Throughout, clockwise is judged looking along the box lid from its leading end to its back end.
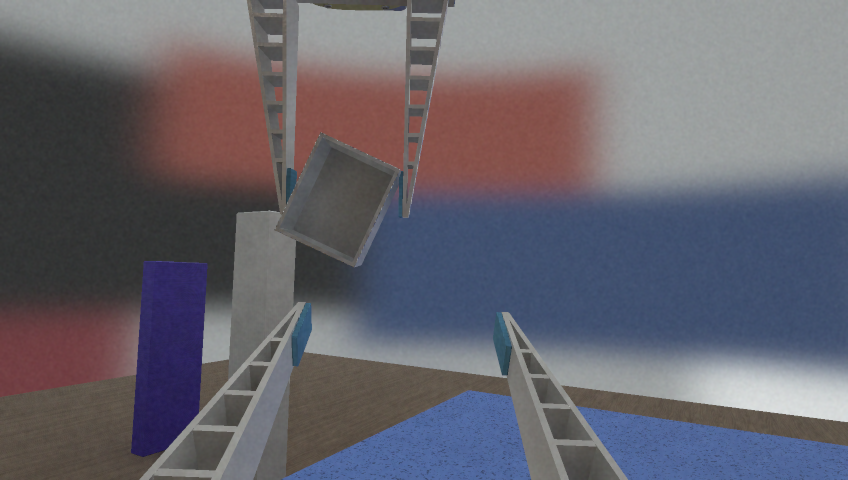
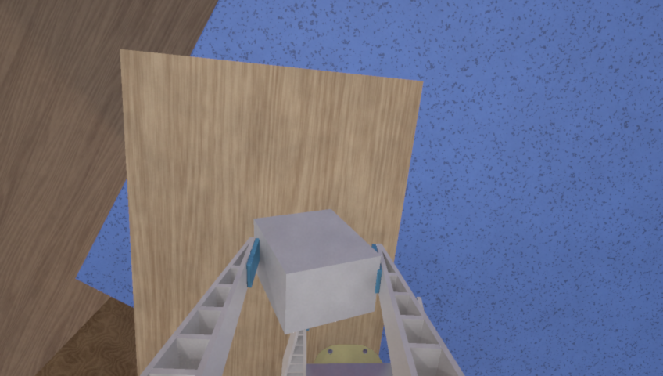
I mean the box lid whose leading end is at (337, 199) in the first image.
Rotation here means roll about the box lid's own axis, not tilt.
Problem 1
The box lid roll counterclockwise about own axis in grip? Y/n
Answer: no
